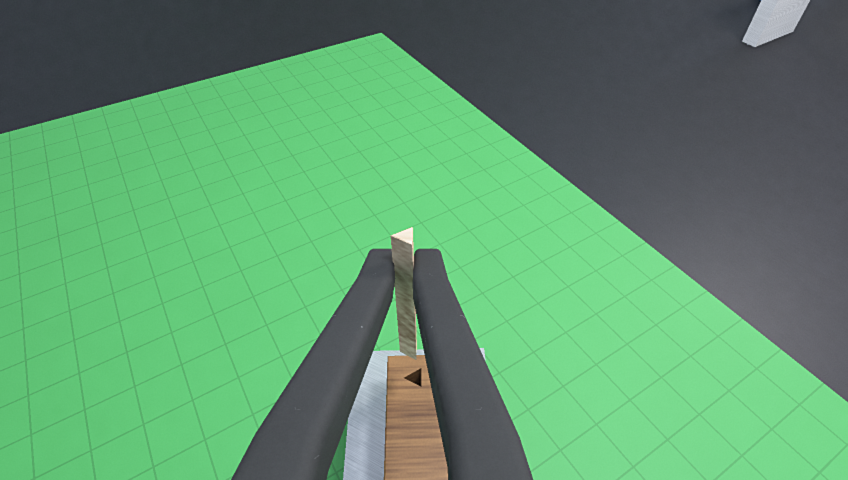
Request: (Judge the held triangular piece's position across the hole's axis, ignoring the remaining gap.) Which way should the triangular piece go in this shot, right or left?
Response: It should go right.

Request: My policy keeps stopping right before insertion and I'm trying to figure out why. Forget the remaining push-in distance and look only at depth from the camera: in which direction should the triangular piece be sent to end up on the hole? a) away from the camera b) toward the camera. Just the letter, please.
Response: a

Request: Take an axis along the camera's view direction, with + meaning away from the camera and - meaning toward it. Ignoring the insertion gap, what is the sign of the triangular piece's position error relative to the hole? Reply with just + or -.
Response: -

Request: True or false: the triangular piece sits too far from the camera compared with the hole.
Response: False

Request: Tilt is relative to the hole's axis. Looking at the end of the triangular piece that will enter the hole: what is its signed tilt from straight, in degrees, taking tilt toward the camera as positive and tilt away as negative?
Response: 2°
